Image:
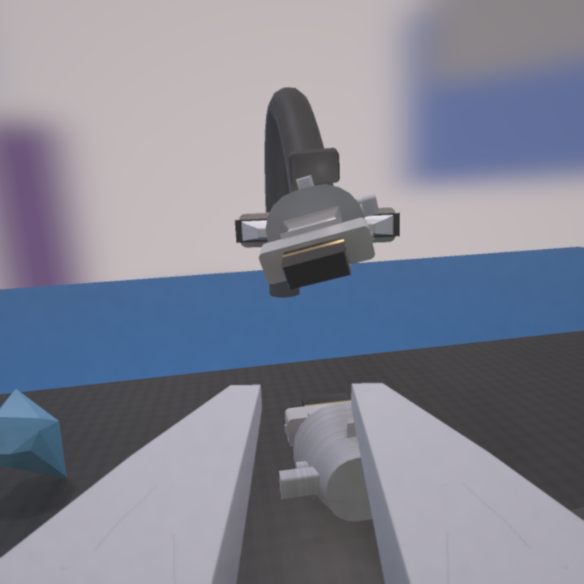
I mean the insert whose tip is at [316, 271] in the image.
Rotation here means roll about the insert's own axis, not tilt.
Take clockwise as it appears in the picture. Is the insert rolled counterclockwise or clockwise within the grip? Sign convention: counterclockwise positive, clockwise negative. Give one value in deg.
13.5
